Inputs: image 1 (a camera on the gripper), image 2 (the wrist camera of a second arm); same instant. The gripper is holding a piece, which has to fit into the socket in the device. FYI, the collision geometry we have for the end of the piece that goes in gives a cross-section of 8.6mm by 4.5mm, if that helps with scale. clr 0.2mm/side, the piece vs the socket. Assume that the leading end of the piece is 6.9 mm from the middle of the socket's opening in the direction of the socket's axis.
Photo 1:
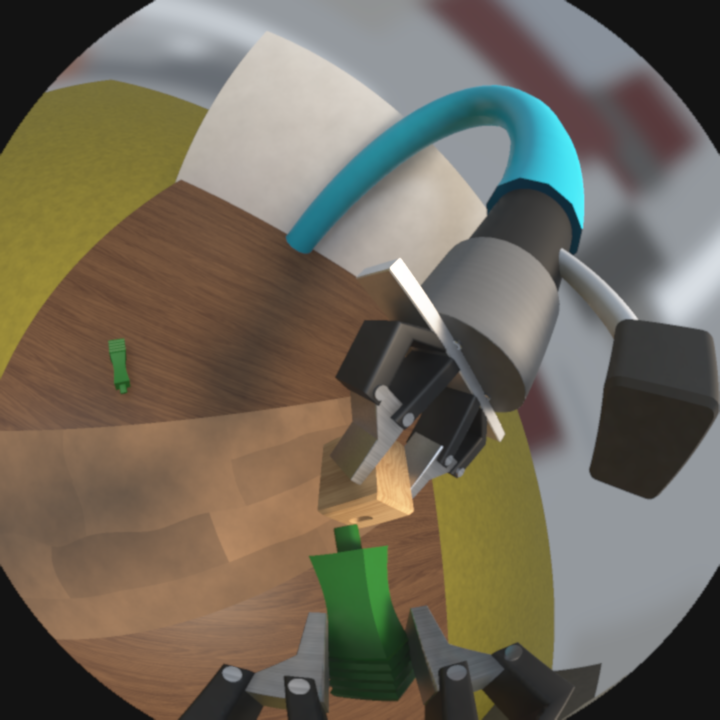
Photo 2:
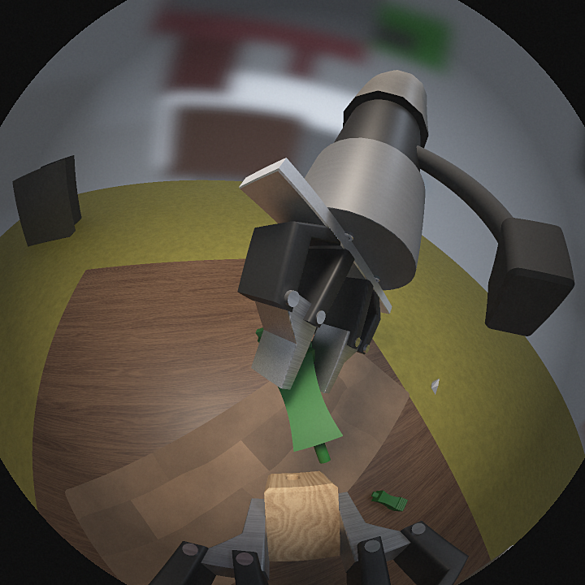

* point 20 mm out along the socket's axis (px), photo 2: (290, 432)
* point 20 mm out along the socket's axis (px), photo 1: (361, 569)
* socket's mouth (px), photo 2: (292, 477)
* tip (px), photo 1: (345, 526)
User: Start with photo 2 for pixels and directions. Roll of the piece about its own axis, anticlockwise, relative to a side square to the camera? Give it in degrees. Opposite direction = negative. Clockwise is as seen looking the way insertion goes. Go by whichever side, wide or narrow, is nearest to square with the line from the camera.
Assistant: -1
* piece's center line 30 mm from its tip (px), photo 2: (301, 394)
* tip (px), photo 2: (325, 460)
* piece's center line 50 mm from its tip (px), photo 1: (372, 662)
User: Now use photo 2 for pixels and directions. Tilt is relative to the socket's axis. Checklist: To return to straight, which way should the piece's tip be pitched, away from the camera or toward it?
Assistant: The tip should be pitched 2° toward the camera.
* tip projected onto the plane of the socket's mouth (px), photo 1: (345, 508)
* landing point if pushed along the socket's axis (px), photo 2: (326, 475)
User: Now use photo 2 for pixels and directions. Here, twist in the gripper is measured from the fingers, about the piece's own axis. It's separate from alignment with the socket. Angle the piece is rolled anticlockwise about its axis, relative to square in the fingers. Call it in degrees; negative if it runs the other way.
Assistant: 30
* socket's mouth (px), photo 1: (360, 519)
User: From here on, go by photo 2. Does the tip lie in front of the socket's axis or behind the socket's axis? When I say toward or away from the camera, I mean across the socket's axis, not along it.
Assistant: in front
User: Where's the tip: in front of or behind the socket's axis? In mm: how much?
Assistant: in front, 2 mm
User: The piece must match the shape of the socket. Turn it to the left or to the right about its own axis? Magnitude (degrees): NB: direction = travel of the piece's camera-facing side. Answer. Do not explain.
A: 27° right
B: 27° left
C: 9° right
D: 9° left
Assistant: C
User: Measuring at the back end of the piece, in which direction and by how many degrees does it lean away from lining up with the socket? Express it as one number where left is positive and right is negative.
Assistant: +15°
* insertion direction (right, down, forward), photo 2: [0.04, 0.80, -0.59]
